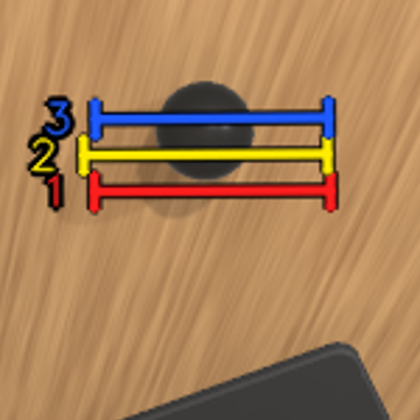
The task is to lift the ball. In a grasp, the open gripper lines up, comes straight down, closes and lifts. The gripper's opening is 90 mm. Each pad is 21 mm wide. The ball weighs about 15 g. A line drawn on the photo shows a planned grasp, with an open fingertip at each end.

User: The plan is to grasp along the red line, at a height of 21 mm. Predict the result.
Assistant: A finger catches its edge, and pushes it aside.
